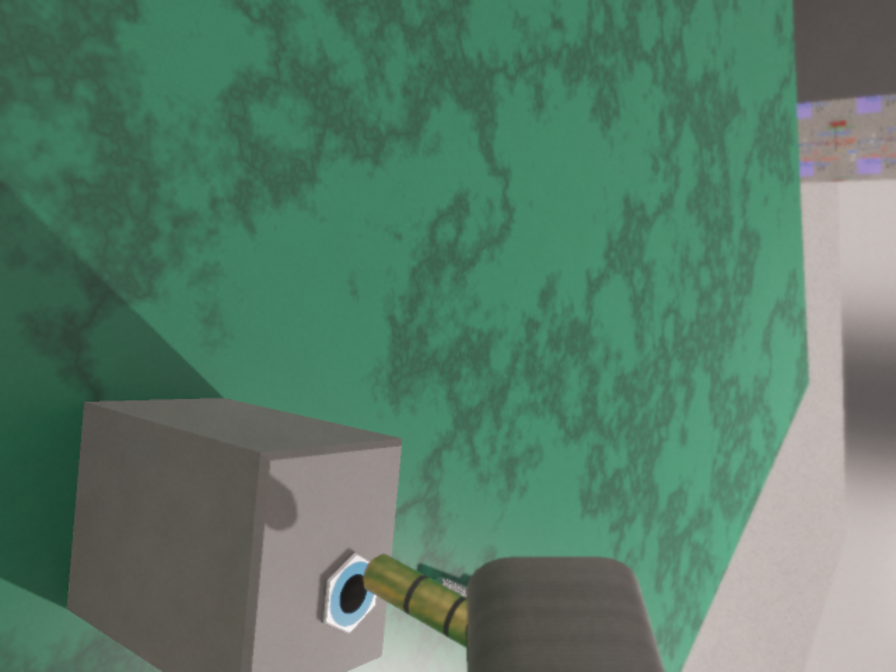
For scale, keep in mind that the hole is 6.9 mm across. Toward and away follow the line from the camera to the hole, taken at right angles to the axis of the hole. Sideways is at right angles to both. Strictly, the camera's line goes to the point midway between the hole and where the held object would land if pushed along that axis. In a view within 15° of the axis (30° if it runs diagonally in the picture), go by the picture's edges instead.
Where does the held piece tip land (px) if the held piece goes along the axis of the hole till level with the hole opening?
(343, 558)
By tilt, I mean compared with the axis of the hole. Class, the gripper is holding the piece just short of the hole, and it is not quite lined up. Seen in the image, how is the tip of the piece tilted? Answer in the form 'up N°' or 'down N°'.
up 7°
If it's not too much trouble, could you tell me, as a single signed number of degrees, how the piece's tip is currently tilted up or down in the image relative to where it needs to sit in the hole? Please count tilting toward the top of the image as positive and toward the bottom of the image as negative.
+7°
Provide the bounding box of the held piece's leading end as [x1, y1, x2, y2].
[363, 556, 380, 582]
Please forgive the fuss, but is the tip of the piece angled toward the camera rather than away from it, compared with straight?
Yes
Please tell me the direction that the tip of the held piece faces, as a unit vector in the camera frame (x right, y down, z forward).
[-0.82, -0.27, 0.51]
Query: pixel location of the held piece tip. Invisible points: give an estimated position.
(372, 569)
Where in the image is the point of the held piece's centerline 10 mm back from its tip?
(421, 597)
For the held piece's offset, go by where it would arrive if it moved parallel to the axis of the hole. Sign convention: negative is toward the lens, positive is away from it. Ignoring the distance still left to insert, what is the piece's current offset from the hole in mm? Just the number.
-6
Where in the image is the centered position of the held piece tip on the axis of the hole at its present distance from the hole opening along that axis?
(382, 605)
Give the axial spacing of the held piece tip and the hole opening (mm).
7 mm
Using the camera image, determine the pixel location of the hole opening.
(353, 593)
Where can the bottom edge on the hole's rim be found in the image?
(345, 613)
